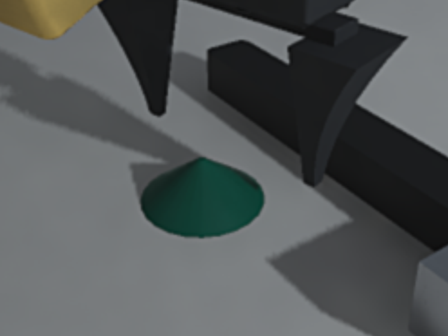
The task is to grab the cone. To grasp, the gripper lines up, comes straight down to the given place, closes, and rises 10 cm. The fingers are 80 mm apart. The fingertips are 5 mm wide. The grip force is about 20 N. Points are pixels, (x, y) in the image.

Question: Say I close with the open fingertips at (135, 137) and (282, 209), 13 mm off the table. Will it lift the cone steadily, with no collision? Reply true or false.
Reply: false
